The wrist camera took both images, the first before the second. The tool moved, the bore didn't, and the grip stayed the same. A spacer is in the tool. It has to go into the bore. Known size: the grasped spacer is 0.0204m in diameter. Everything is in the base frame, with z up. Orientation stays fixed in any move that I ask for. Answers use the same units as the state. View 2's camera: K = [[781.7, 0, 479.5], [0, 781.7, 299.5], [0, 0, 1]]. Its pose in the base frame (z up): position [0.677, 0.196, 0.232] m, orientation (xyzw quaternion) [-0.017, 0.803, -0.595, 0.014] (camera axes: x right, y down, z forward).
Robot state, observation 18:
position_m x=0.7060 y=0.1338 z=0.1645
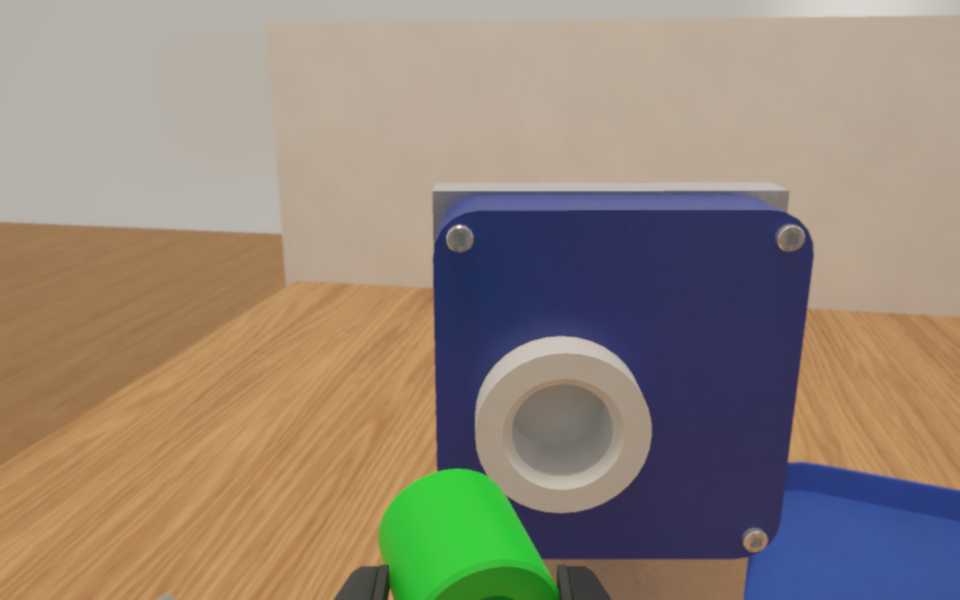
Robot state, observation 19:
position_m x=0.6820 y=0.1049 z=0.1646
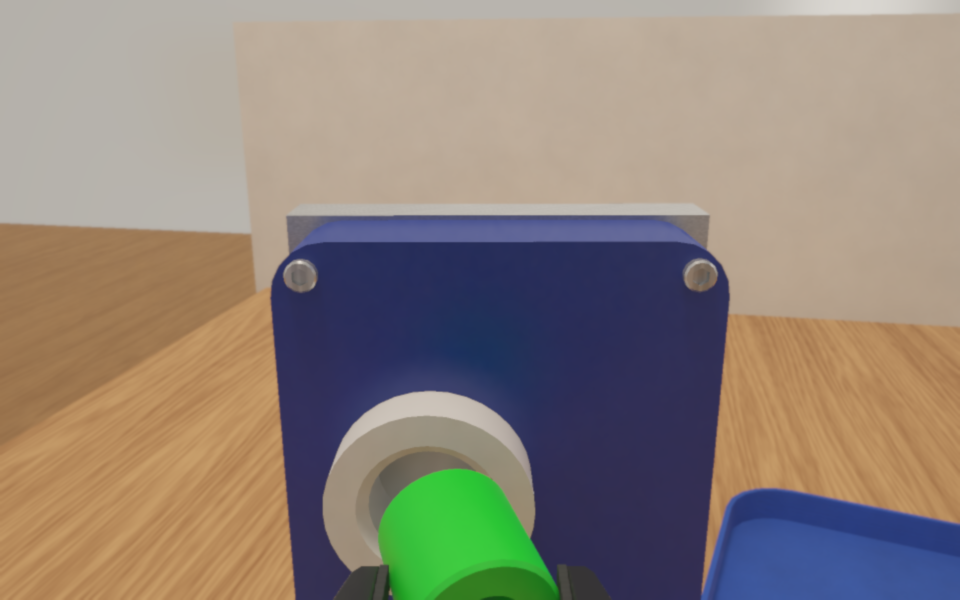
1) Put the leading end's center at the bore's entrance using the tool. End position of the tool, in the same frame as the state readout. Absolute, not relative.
x=0.6859 y=0.0928 z=0.1595
